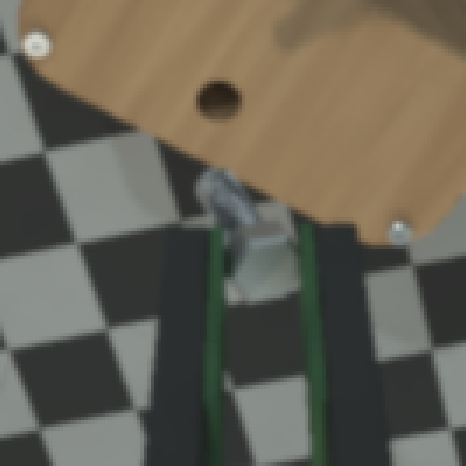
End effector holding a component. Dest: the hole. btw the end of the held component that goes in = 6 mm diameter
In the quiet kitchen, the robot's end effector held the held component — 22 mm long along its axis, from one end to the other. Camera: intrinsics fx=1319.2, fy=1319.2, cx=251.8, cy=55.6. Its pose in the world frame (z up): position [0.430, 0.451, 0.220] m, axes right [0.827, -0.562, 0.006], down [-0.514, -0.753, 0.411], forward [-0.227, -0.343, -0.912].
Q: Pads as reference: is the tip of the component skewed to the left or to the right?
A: Left

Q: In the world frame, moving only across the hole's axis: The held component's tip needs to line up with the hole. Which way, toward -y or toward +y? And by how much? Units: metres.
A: 0.000 m

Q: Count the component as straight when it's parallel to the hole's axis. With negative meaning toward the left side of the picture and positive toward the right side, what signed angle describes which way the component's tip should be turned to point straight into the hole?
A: +19°

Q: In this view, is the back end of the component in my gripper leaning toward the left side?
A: No

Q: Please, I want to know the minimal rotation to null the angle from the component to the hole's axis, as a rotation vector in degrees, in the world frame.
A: [-12, -15, 0]

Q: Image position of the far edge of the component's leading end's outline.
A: (215, 203)

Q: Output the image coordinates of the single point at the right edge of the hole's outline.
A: (241, 101)

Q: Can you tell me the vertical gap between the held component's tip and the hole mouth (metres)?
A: 0.026

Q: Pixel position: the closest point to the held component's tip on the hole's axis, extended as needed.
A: (215, 183)

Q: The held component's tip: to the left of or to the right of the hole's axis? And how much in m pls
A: 0.000 m

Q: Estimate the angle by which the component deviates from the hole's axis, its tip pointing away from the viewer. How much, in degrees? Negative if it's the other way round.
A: -1

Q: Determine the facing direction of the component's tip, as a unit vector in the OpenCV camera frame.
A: [-0.33, -0.41, 0.85]

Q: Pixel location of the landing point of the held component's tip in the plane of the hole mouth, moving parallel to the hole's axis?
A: (219, 102)

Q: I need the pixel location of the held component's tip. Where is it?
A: (216, 185)

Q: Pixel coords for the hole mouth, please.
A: (218, 101)

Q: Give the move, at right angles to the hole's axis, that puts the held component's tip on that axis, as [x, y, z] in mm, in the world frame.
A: [0.1, 0.3, 0.0]
